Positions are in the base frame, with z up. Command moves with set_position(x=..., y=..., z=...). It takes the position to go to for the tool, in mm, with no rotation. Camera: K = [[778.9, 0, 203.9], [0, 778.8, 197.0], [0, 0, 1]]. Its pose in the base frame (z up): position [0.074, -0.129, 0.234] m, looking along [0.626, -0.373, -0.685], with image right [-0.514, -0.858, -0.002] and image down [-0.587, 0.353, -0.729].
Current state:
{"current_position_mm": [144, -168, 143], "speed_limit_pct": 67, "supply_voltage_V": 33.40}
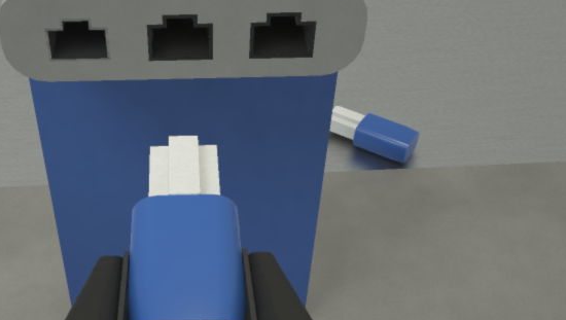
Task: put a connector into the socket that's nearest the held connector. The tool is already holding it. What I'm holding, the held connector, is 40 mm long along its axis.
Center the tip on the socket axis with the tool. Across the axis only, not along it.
set_position(x=144, y=-168, z=143)
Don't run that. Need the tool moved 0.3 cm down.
set_position(x=144, y=-168, z=140)
